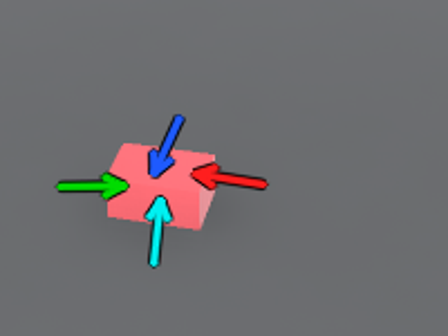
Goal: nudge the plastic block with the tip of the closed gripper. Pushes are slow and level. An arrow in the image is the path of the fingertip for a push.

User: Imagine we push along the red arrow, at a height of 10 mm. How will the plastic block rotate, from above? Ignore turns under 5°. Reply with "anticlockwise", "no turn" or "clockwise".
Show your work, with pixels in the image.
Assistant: The push goes from (263, 184) to (196, 173).
In the image, it goes mostly left.
The center of mass is at (161, 185).
The push's line passes above the center of mass.
Pushing left, above the center of mass, turns it counterclockwise.
Answer: anticlockwise
